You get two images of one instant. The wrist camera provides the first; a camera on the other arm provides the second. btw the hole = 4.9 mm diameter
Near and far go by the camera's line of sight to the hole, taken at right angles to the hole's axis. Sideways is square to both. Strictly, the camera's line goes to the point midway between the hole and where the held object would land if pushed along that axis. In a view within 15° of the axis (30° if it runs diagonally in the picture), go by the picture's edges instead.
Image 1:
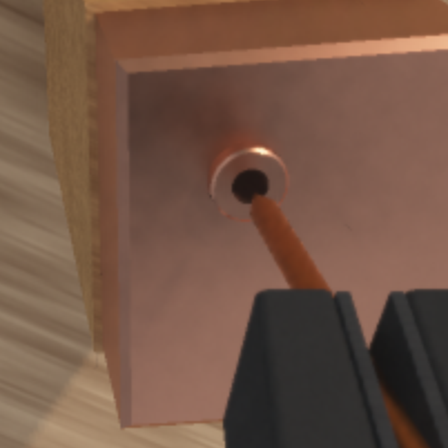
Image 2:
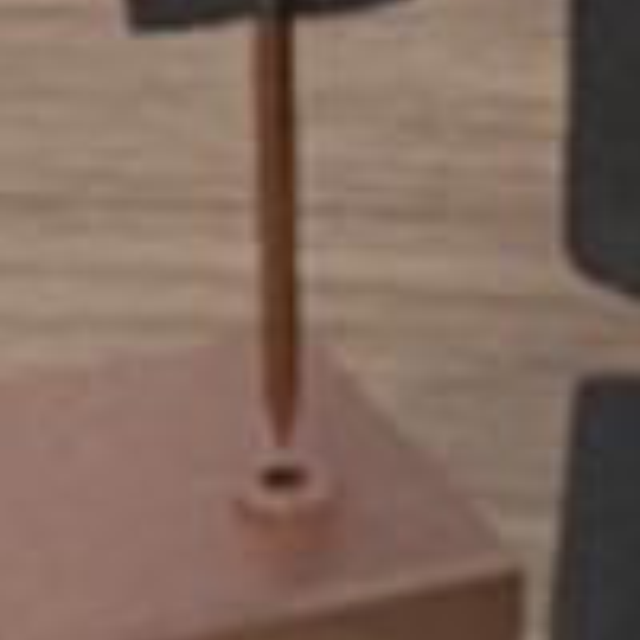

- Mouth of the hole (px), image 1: [250, 186]
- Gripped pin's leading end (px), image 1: [255, 195]
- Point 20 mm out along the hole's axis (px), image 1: [287, 248]
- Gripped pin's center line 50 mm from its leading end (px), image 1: [371, 393]
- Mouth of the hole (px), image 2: [284, 477]
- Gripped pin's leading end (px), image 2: [283, 448]
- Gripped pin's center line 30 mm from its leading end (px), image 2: [275, 145]
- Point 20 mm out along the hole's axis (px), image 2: [279, 281]
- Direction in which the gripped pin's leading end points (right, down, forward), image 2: [0.01, 0.89, 0.46]
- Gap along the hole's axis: 3 mm
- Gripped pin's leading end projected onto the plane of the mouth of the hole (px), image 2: [283, 476]
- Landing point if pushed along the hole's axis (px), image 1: [250, 187]
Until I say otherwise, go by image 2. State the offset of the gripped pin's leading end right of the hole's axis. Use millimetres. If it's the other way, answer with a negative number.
0
